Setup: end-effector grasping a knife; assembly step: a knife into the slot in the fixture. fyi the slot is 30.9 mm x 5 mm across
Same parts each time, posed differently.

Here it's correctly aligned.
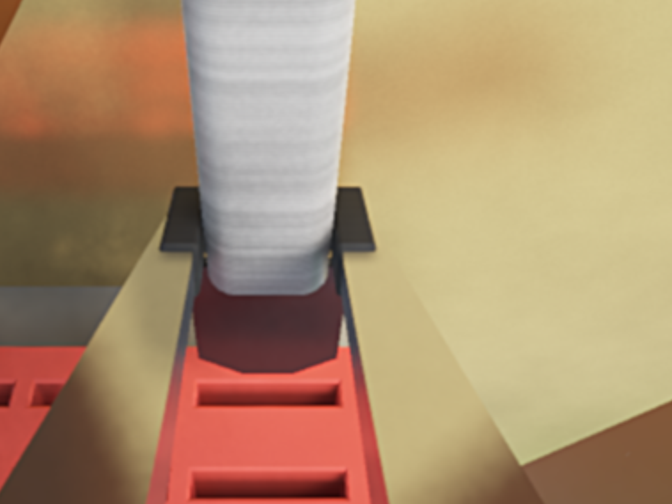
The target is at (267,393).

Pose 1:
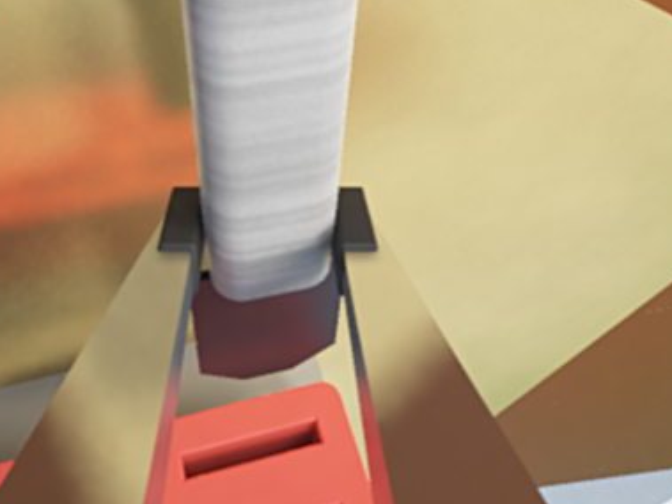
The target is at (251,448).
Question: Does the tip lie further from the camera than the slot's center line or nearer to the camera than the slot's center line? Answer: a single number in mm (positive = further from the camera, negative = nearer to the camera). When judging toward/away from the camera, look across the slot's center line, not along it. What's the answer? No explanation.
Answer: 6

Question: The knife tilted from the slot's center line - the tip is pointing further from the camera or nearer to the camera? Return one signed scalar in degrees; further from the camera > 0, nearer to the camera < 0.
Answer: 1

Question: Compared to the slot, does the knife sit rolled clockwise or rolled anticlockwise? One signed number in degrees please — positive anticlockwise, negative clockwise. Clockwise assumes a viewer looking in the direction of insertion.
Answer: -1

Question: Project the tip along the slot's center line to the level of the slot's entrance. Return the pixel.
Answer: (268,417)

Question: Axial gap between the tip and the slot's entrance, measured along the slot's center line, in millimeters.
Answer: 22 mm

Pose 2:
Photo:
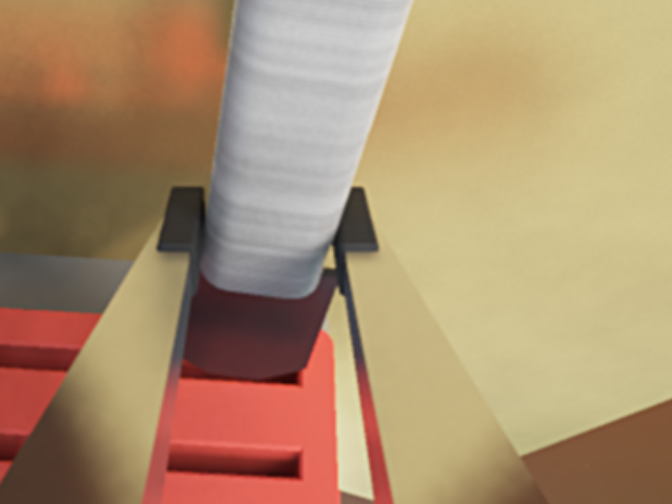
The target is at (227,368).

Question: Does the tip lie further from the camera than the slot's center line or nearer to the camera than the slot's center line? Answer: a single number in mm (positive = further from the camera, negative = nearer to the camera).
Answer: -2

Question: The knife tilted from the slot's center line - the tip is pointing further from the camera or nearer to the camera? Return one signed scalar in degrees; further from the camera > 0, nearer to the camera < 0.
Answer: 0

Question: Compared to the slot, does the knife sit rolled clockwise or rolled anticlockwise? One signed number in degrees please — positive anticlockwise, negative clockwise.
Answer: -2

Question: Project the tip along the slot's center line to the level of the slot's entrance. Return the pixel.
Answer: (233,379)

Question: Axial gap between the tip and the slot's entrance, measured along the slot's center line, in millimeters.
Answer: 3 mm

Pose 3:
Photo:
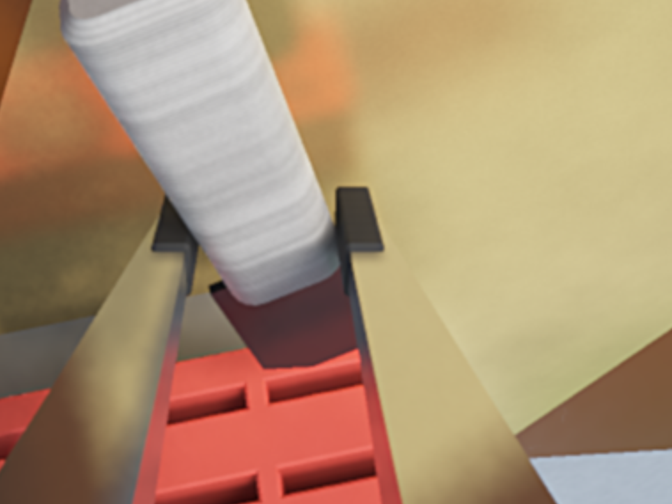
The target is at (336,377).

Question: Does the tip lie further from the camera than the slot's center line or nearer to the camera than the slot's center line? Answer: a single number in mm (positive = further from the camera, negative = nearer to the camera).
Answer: 0

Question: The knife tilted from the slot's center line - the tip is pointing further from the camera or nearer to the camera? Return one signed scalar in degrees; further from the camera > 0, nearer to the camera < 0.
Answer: 1

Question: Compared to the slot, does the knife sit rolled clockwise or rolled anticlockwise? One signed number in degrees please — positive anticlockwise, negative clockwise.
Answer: 6

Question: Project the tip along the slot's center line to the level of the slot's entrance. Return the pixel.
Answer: (337,376)

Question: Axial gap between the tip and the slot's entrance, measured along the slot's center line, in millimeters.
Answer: 10 mm

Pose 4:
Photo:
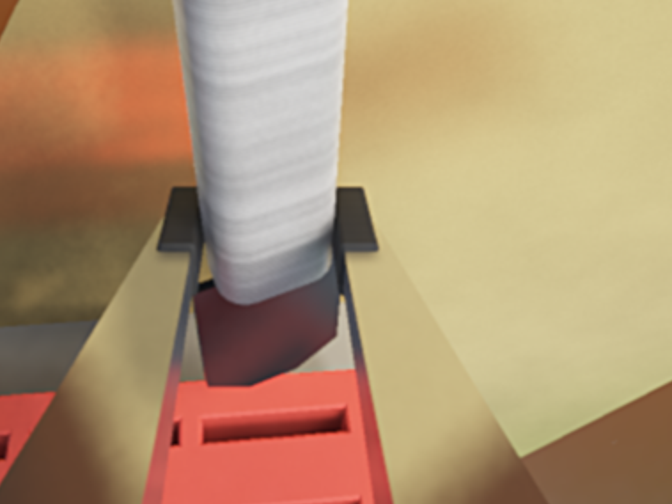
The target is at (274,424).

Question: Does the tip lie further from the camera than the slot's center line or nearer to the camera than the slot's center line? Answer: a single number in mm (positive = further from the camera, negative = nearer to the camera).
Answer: 5

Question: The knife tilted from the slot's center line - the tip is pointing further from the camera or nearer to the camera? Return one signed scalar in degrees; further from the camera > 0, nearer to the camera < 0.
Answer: -1

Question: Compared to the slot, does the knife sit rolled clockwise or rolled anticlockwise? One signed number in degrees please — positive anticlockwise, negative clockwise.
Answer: 17

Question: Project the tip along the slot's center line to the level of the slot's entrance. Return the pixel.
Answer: (272,399)

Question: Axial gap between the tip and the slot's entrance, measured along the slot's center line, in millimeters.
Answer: 11 mm

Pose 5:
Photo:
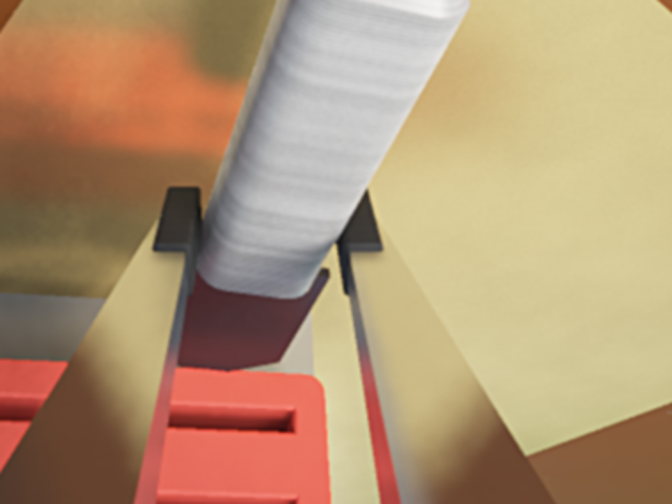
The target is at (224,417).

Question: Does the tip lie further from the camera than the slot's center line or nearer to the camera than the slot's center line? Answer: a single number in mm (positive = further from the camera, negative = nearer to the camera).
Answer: 3

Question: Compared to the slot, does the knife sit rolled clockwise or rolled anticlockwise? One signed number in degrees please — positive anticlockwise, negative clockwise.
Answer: 0

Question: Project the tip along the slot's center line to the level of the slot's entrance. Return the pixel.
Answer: (200,402)

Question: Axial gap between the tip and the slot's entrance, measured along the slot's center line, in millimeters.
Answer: 17 mm

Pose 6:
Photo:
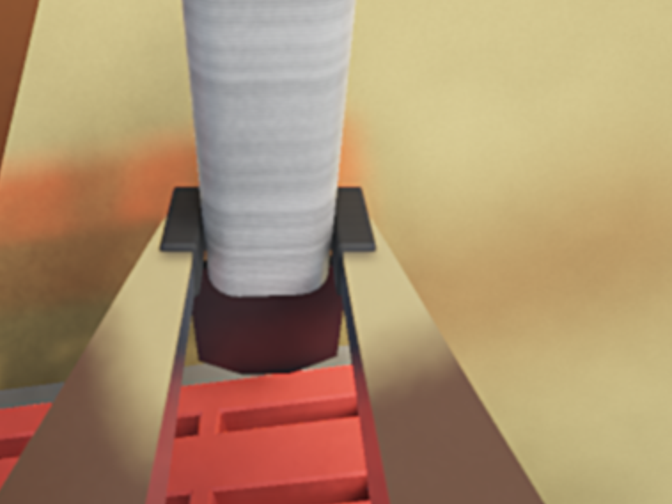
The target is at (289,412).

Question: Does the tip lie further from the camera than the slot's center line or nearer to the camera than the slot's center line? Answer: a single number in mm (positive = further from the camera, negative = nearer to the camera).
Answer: 1

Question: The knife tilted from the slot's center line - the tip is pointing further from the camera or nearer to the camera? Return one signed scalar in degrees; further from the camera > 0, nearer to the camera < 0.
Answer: 19

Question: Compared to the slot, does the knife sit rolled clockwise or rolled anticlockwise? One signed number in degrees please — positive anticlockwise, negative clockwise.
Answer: 2

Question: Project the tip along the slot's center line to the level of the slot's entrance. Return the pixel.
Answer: (279,410)

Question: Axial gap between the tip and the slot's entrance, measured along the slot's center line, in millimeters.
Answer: 12 mm

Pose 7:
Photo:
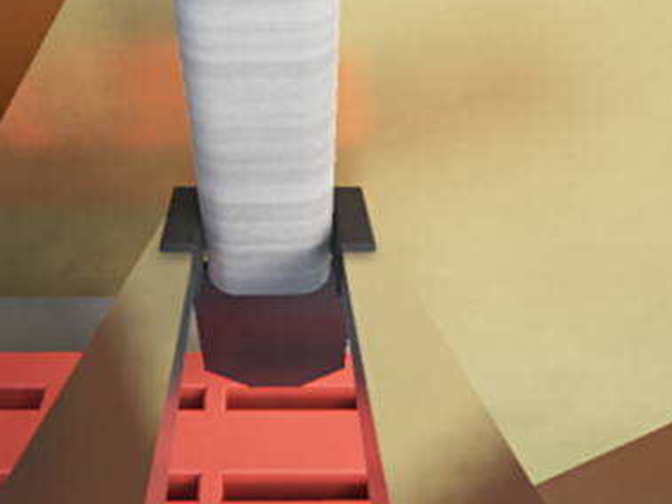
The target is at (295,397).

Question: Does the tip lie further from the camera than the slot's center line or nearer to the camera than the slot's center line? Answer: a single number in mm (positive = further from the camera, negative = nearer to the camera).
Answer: -4

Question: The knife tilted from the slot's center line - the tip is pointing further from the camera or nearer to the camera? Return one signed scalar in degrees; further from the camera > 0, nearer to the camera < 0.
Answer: -1

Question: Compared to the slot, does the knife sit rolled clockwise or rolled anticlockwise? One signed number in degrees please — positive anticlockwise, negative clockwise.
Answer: 0

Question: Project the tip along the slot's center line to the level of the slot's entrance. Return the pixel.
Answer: (275,413)

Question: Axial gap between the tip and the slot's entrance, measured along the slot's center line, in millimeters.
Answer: 13 mm
